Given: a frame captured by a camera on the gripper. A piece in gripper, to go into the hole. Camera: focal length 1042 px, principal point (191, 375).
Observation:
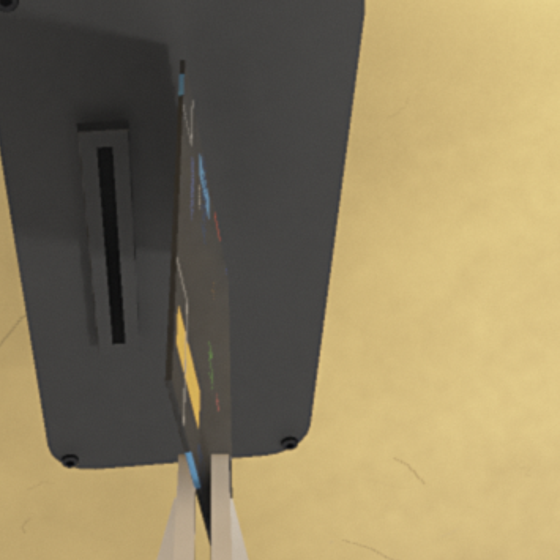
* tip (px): (206, 180)
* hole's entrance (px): (112, 254)
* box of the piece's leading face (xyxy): [181, 65, 227, 277]
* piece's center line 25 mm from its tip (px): (205, 255)
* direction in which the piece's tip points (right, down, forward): [0.01, -0.70, 0.72]
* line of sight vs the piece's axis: 33°
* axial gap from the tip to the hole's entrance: 2.9 mm
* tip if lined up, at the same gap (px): (113, 263)
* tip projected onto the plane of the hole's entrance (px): (204, 171)
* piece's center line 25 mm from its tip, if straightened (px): (221, 261)

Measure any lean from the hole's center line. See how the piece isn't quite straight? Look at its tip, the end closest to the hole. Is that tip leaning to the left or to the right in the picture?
Right

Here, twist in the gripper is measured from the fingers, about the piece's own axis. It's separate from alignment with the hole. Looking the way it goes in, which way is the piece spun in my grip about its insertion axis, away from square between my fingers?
Counterclockwise

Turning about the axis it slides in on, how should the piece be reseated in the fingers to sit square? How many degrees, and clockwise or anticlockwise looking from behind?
10 degrees clockwise

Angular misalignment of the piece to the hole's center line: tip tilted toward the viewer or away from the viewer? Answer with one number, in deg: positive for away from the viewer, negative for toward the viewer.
4

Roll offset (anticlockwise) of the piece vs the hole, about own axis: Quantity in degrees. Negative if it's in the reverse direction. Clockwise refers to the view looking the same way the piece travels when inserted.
10

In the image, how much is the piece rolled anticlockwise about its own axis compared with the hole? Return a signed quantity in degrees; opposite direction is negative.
10

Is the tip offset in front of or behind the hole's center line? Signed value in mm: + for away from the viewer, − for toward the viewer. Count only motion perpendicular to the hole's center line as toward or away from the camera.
-19.0

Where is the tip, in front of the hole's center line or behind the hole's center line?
in front
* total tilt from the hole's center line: 7°
